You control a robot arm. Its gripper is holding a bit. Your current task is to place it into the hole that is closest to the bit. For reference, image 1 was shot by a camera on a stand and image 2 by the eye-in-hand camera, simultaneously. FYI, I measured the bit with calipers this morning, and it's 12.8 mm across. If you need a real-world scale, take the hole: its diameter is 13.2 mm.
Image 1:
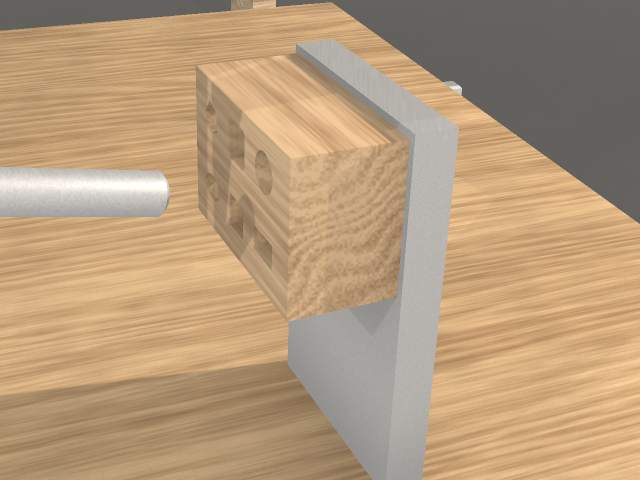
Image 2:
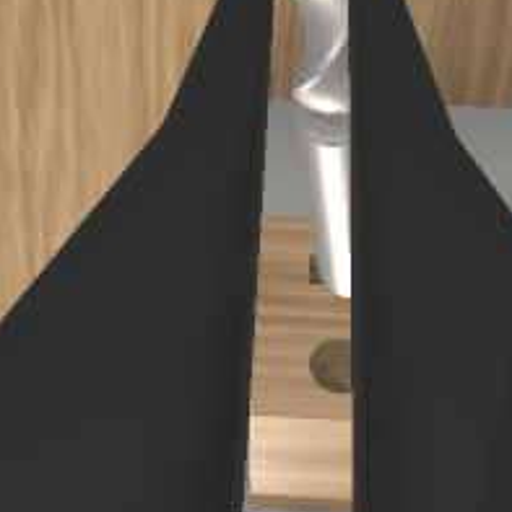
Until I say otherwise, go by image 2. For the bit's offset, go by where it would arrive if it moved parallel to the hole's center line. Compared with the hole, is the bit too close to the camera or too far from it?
Too far

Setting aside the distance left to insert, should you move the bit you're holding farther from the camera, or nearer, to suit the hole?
Nearer

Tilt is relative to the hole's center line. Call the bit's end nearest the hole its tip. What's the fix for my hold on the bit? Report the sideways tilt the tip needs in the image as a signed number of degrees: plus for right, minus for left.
-4°

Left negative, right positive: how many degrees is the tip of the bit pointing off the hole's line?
4°

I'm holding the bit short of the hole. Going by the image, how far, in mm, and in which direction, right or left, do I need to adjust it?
0.9 mm, left

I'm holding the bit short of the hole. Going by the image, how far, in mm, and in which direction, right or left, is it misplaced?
0.9 mm, right

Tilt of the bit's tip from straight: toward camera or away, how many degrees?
Away, 13°

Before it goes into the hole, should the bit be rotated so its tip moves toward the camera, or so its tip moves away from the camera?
It should be rotated so its tip moves toward the camera.
